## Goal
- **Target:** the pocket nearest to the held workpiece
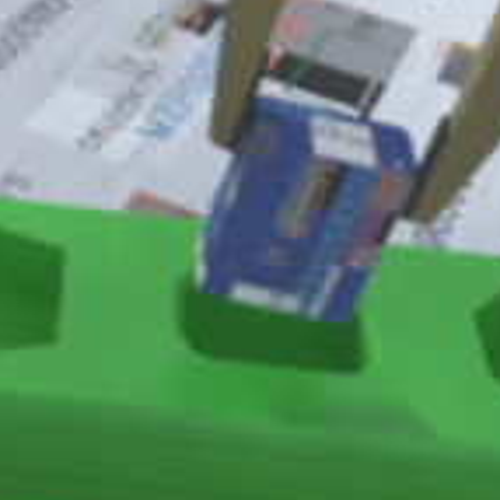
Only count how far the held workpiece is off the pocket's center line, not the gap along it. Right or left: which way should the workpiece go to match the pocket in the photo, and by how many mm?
Right, 2.6 mm
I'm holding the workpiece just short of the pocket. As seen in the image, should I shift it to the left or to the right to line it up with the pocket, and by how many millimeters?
To the right, 2.6 mm
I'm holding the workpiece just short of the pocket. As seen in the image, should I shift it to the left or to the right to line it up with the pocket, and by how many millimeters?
To the right, 2.6 mm
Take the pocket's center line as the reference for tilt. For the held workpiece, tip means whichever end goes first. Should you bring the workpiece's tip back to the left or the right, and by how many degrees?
The right, 8°
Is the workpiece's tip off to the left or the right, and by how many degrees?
The left, 8°
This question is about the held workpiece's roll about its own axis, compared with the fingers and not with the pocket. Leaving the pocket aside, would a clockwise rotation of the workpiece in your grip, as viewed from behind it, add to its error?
No
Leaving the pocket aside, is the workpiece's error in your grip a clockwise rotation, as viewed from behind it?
No
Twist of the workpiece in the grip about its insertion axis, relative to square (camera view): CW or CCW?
CCW
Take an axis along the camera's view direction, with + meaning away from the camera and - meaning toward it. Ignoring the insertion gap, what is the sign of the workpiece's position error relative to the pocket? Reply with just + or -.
-
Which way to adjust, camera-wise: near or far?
Far.
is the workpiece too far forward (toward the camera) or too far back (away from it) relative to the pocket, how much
too far forward, 5.0 mm
